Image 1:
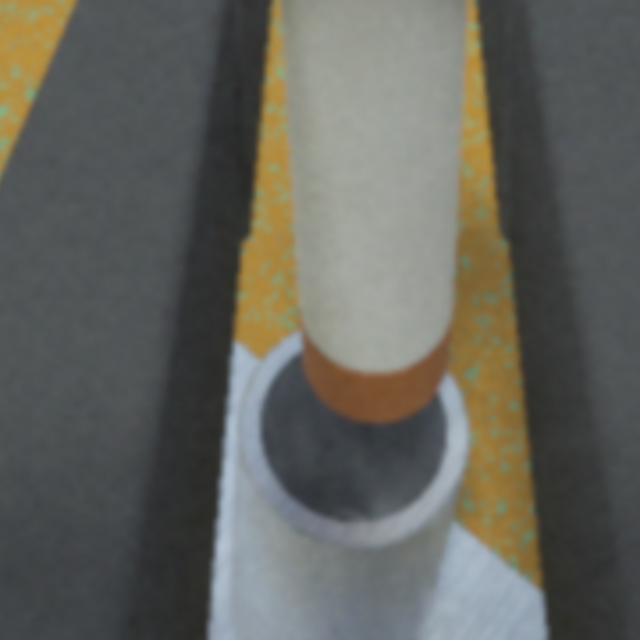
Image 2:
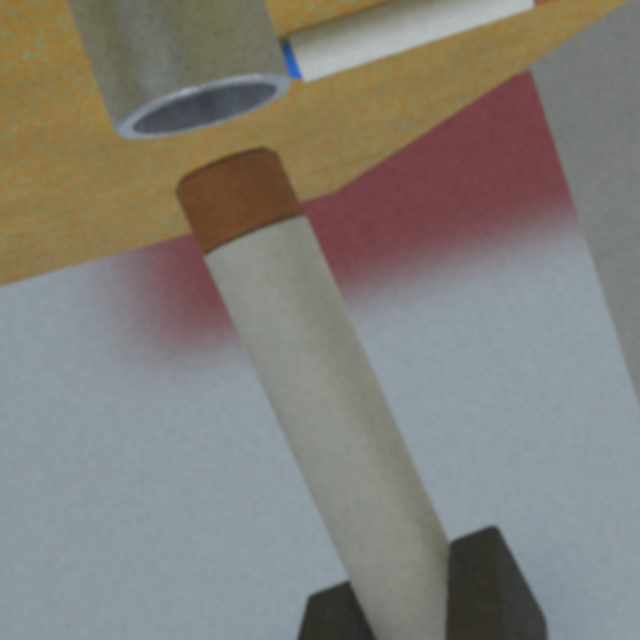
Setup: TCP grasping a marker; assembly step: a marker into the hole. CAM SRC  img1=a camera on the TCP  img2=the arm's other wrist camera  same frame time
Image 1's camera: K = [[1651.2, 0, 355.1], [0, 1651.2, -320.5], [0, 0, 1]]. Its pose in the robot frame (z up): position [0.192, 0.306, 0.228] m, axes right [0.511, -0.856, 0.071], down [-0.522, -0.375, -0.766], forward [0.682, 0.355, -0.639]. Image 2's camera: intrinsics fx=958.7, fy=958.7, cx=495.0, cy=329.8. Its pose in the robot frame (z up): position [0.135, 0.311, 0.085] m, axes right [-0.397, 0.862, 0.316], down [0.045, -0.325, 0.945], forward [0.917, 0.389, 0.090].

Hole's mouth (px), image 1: (354, 425)
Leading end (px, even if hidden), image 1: (375, 354)
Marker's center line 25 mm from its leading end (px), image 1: (375, 220)
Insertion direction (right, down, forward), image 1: [-0.07, 0.77, 0.64]
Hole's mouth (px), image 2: (206, 109)
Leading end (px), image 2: (224, 166)
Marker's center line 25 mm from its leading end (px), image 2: (295, 327)
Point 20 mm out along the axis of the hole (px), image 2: (255, 248)
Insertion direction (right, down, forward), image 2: [-0.32, -0.94, -0.09]
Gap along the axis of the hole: 7.4 mm
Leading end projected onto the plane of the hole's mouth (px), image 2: (206, 116)
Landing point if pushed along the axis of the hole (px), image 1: (370, 388)
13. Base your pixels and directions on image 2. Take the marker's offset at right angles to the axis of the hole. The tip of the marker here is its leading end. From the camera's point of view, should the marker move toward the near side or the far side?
Toward the near side.
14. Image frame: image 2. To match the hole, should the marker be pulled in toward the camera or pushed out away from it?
Pulled in
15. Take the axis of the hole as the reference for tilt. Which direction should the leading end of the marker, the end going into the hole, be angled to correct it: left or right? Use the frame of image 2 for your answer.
right
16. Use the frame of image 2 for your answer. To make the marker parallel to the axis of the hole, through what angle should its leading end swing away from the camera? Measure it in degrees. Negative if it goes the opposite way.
-1
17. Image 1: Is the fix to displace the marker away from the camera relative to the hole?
No
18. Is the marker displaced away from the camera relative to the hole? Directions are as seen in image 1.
Yes
